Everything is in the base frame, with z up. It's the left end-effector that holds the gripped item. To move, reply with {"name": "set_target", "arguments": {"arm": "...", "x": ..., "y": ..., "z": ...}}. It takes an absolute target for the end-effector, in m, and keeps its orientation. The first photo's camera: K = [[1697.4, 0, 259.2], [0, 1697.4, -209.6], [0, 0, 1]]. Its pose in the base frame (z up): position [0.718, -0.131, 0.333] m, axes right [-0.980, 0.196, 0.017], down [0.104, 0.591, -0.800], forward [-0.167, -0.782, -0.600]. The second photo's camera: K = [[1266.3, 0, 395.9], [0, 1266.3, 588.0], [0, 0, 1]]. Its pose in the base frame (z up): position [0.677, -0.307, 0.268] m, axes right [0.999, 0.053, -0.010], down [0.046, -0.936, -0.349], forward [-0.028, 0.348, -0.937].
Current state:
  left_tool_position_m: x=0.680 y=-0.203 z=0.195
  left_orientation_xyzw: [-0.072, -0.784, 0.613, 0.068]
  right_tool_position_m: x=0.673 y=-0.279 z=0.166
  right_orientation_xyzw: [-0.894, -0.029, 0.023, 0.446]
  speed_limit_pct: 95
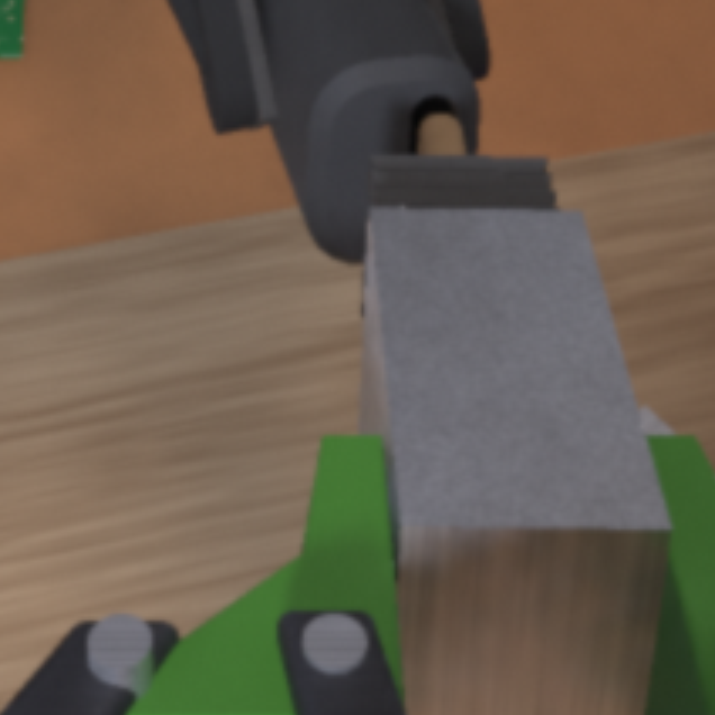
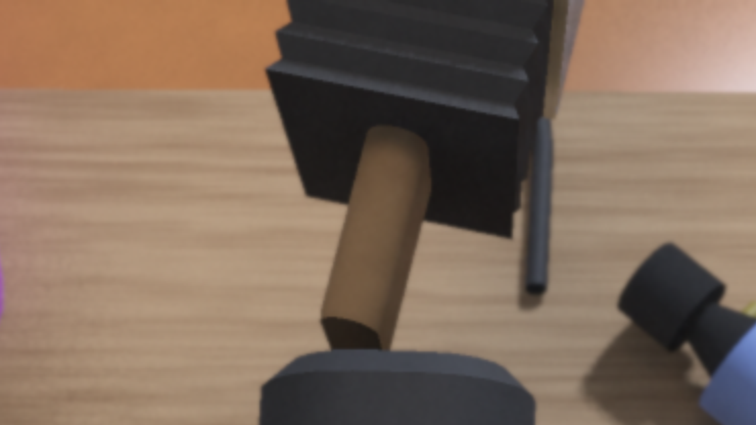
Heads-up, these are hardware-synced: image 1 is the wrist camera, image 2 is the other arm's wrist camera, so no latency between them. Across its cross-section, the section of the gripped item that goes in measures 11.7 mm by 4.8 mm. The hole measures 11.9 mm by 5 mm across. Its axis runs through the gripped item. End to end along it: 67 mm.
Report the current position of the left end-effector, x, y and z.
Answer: x=0.680 y=-0.203 z=0.195
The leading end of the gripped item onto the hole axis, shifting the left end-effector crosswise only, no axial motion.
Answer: {"name": "set_target", "arguments": {"arm": "left", "x": 0.680, "y": -0.203, "z": 0.195}}
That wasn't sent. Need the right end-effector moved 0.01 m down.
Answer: {"name": "set_target", "arguments": {"arm": "right", "x": 0.673, "y": -0.279, "z": 0.156}}
